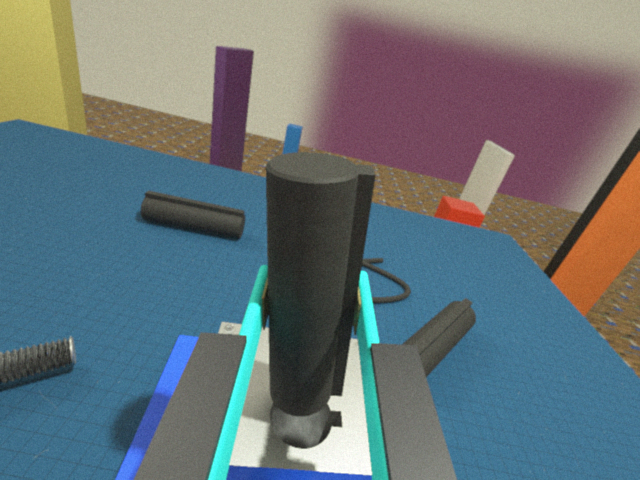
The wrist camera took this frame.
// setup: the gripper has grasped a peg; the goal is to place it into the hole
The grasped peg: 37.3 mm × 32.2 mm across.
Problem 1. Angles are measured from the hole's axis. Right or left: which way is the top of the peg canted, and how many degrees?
Left, 8 degrees
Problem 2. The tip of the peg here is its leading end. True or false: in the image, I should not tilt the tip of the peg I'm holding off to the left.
False
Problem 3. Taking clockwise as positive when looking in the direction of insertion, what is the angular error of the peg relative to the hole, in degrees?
3°
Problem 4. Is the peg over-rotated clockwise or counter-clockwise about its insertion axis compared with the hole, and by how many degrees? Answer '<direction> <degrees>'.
clockwise 3
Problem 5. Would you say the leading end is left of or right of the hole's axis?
Left
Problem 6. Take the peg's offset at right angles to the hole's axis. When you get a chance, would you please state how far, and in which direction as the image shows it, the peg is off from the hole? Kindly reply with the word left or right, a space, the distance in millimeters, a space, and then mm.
left 4 mm
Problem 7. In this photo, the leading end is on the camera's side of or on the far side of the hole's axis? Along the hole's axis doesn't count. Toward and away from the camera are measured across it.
Far side
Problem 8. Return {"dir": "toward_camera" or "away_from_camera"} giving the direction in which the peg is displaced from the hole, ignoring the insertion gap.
{"dir": "away_from_camera"}
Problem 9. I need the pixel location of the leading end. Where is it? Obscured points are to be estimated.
(300, 388)
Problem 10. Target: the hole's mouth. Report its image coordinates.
(301, 415)
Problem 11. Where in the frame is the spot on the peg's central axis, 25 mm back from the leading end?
(302, 354)
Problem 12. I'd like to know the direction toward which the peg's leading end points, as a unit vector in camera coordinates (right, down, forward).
[-0.07, 0.87, 0.49]
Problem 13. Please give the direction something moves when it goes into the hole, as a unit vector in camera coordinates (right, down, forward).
[-0.21, 0.85, 0.48]
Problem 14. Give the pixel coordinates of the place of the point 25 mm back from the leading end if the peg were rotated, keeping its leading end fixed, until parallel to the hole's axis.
(310, 355)
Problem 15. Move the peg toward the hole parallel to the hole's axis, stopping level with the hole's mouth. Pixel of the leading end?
(297, 400)
